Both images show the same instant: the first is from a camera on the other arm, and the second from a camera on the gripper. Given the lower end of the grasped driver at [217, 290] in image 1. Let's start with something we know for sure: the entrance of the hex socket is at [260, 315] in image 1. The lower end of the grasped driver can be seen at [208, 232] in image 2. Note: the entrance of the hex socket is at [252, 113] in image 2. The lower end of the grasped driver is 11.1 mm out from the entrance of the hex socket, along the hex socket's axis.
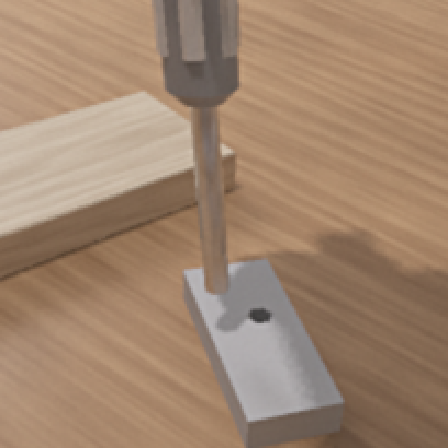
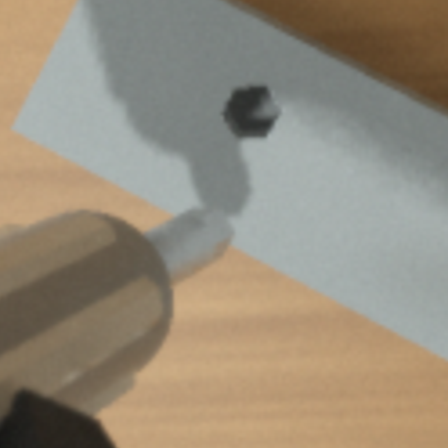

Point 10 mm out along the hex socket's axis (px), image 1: [262, 282]
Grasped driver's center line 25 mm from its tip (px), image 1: [209, 187]
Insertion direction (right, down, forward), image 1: [-0.11, 0.72, 0.69]
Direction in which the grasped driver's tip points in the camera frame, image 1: [-0.01, 0.82, 0.58]
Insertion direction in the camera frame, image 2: [0.22, -0.24, 0.95]
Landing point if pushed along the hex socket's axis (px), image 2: [213, 214]
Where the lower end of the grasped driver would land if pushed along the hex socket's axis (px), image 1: [216, 326]
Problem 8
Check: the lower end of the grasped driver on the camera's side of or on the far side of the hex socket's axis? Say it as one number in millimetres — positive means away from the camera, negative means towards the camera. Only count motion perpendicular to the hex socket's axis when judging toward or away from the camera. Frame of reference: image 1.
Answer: -5.1
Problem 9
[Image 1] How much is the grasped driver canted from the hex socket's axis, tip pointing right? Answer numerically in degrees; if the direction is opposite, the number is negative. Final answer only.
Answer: 5.0
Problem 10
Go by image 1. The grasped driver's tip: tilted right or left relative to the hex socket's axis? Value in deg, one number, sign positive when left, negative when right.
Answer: -5.0
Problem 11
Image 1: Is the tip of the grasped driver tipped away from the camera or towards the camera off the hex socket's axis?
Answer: Towards
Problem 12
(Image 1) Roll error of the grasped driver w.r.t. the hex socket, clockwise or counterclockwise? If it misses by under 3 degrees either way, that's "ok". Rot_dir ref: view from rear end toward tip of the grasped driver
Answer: ok
